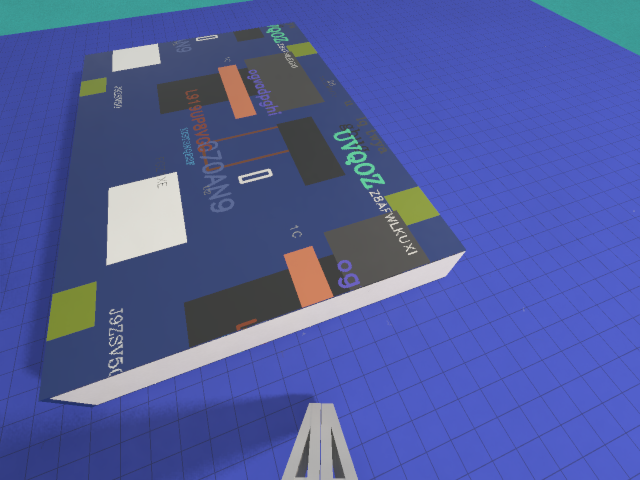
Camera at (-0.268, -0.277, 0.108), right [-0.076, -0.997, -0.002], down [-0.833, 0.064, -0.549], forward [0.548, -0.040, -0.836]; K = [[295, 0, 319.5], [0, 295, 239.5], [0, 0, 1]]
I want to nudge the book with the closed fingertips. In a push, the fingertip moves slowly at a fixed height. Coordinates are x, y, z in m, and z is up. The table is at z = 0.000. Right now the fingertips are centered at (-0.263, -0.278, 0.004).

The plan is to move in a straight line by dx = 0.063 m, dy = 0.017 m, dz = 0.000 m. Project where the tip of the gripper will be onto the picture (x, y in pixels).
(268, 243)

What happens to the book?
It slides along with almost no turn.

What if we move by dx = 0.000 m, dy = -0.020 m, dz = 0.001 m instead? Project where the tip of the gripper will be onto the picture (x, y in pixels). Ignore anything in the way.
(386, 407)
